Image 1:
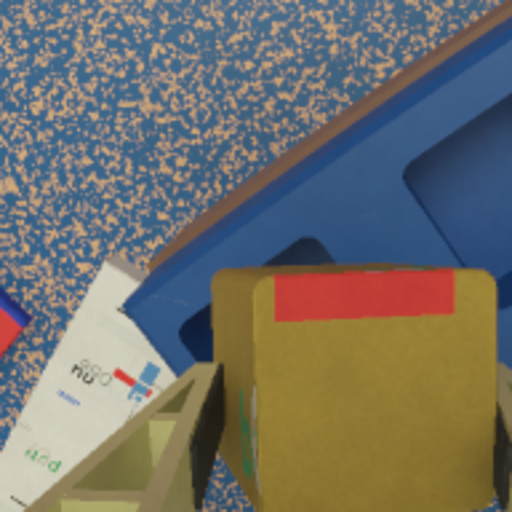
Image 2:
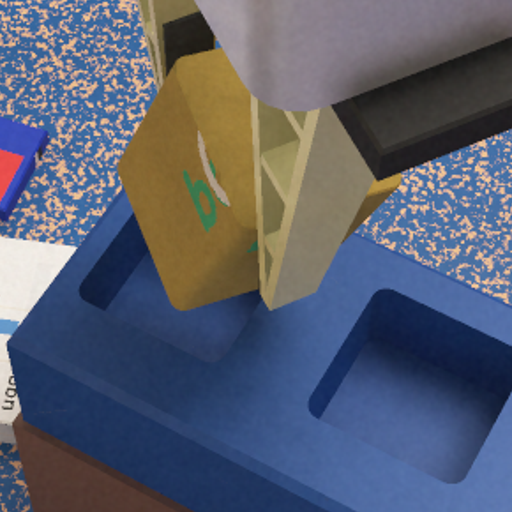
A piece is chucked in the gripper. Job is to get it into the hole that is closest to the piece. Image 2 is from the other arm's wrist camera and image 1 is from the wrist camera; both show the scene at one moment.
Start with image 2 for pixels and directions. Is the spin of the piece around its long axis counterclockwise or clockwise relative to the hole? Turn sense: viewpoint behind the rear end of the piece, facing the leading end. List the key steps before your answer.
Across its leading end, its midline runs from [187, 142] to [250, 291]
Matched to the hole, that would run from [150, 166] to [286, 264]
So it's rolled about 36° clockwise
Answer: Clockwise

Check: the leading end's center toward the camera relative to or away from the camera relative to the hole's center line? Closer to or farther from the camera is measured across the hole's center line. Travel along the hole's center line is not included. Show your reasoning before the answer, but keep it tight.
Image 2: leading end at [218, 216], hole at [186, 269]
Image 1: leading end at [308, 361], hole at [292, 350]
Let g be the gap along the axis, d the offset away from image 2's camera, and s the offset to the right in image 2
s ≈ 6.7 mm
In image 2 it looks 10.5 mm out along the axis: 0.54 g + 0.84 d - 0.02 s = 10.5
In image 1 it looks 3.2 mm across the axis (right is positive): -0.98 d + 0.19 s = 3.2
Solving: g = 22.8 mm, d = -2.0 mm
Answer: Toward

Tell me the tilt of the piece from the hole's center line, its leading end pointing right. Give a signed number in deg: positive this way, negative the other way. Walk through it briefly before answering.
Leading end at [218, 216]
20 mm back along its center line: [250, 174]
If it were straight, that would be at [219, 155]
The difference has a component of 30.9 px right
At about 5.32 px/mm, that's 30.9 / 5.32 = 5.8 mm
Its rear end leans asin(5.8 / 20) = 17° that way, so its leading end points left
Answer: -17

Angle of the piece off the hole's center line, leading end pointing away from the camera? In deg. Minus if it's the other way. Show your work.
Leading end at [218, 216]
20 mm back along its center line: [250, 174]
If it were straight, that would be at [219, 155]
The difference has a component of 15.5 px toward the camera
At about 4.28 px/mm, that's 15.5 / 4.28 = 3.6 mm
Its rear end leans asin(3.6 / 20) = 10° that way, so its leading end points away from the camera
Answer: 10
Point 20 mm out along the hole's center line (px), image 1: [284, 384]
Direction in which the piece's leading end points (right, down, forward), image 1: [-0.26, -0.12, 0.96]
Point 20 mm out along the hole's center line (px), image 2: [185, 215]
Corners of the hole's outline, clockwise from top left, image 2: [158, 178], [298, 244], [216, 367], [72, 294]
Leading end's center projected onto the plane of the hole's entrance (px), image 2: [218, 276]
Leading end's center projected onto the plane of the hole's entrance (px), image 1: [314, 324]

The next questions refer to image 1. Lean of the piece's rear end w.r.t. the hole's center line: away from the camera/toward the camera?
Toward

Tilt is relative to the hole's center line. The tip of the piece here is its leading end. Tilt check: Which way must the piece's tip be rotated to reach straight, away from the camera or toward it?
The tip must be rotated 15° toward the camera.
